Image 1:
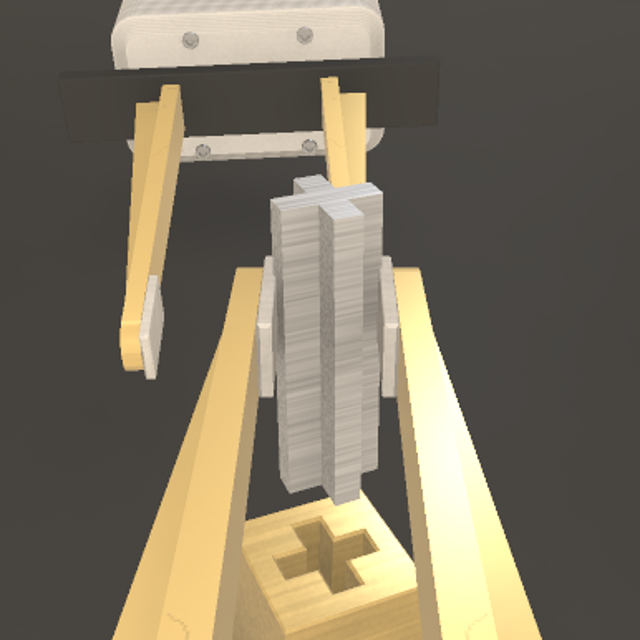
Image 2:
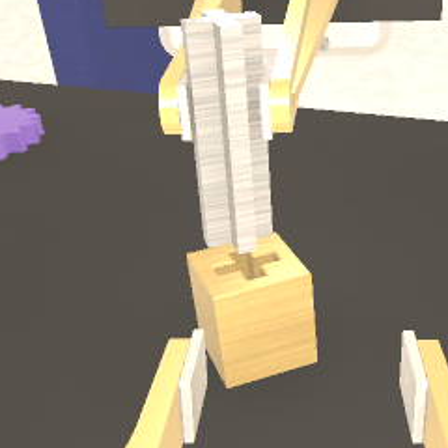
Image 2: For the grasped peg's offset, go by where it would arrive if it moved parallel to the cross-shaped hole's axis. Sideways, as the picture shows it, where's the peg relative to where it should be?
Too far left
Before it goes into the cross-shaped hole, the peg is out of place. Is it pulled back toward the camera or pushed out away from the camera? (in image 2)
Pulled back
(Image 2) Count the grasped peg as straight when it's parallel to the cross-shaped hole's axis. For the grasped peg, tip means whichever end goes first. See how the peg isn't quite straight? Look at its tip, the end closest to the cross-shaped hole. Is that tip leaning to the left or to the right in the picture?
Left
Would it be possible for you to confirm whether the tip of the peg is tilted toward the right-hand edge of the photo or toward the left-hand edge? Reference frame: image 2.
It is tilted toward the left-hand edge.
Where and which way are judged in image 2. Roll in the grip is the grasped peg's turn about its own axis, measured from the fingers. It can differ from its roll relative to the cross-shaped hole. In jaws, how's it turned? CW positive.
-22.7°
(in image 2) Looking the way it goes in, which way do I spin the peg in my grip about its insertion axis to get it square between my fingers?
Clockwise
